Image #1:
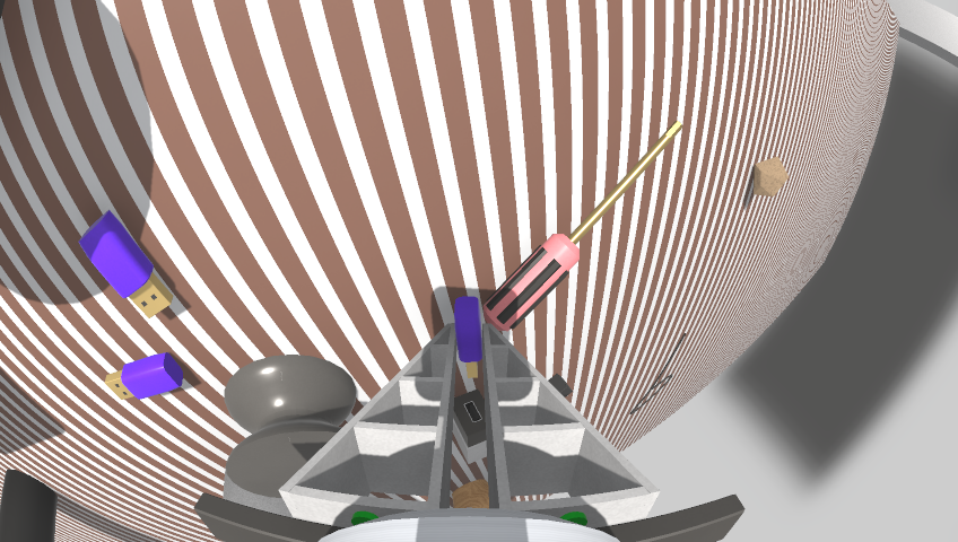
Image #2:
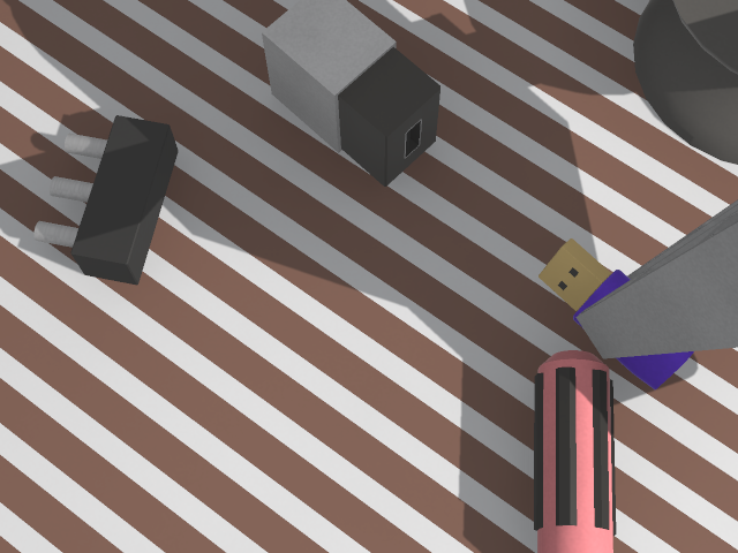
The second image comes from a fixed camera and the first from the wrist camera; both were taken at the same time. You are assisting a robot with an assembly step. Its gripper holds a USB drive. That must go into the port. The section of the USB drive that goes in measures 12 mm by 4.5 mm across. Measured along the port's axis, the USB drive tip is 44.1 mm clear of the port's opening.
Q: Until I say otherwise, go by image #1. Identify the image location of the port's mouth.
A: (472, 411)
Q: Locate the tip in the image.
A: (472, 367)
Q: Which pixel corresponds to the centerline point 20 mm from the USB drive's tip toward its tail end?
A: (469, 337)
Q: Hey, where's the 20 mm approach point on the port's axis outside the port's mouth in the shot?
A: (472, 393)
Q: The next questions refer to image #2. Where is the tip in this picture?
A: (554, 257)
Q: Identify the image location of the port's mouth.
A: (412, 139)
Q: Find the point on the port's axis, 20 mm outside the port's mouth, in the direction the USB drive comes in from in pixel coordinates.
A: (474, 192)
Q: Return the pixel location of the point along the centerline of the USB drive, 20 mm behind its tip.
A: (621, 317)
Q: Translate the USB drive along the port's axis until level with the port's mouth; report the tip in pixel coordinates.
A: (412, 136)
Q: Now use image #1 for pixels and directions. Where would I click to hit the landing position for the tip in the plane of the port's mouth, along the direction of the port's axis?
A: (474, 413)
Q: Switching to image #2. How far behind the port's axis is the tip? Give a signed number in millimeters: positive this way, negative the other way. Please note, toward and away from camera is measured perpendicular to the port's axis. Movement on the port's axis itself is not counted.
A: -1.3
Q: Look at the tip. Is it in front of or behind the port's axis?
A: in front
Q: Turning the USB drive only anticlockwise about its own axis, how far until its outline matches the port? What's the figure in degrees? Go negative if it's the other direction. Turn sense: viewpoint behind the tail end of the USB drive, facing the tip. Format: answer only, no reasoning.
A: +24
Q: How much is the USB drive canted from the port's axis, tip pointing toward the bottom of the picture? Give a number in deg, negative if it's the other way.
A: -1
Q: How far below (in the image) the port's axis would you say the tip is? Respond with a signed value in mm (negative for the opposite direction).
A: -0.5
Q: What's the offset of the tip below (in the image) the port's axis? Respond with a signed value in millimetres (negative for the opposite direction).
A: -0.5
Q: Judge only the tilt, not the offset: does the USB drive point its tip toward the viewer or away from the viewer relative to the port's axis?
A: toward
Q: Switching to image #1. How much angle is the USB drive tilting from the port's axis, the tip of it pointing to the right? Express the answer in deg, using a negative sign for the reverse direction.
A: +3
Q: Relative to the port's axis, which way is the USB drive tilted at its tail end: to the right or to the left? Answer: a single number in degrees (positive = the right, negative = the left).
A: -3
